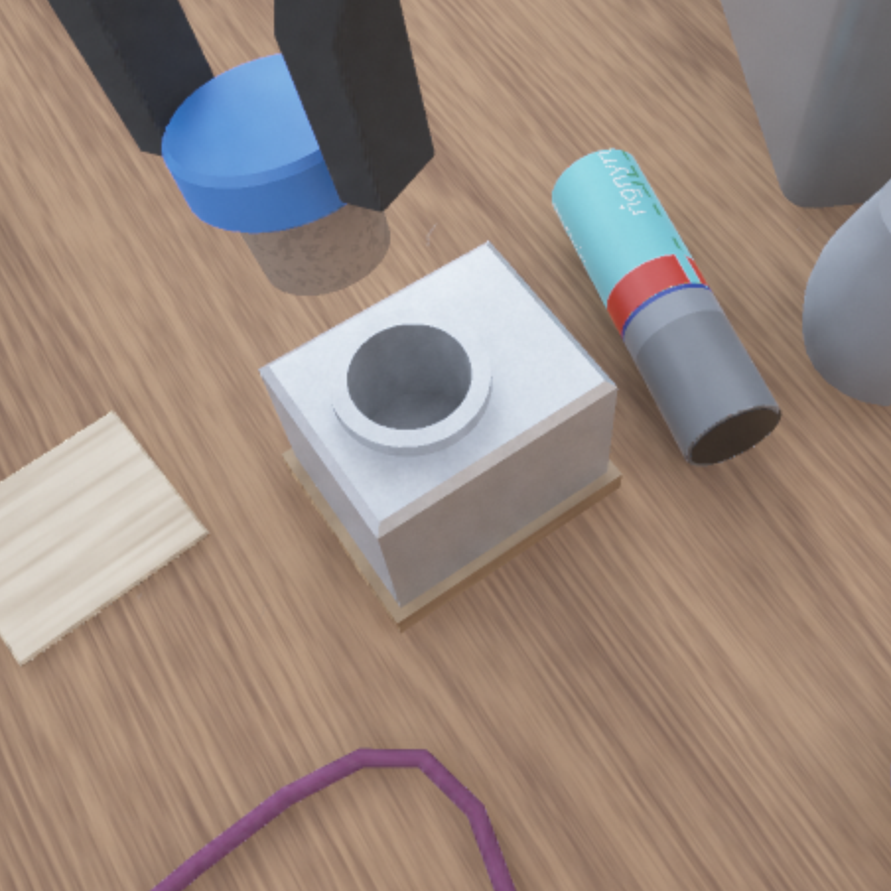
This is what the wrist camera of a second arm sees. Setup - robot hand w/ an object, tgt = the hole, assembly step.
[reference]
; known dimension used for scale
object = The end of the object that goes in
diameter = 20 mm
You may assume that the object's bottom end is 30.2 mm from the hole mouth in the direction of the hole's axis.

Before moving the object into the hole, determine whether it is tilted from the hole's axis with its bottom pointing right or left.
right
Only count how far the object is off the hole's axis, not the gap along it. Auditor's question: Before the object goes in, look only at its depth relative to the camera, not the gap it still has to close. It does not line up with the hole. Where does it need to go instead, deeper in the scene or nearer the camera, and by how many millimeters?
Nearer the camera, 4.4 mm
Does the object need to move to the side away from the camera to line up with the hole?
No
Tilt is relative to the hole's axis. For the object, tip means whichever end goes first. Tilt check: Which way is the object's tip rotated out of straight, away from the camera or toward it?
The tip is rotated 13° toward the camera.
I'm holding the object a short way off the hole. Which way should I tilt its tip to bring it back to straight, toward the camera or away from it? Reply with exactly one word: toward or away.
away
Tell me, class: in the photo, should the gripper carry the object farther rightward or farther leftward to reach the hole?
It should carry it farther rightward.
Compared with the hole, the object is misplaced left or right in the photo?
Left
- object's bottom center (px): [327, 250]
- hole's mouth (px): [409, 375]
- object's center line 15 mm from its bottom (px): [289, 164]
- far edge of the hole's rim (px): [396, 325]
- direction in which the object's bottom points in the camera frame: [0.16, 0.62, 0.76]
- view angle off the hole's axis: 32 degrees
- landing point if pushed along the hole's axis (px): [358, 363]
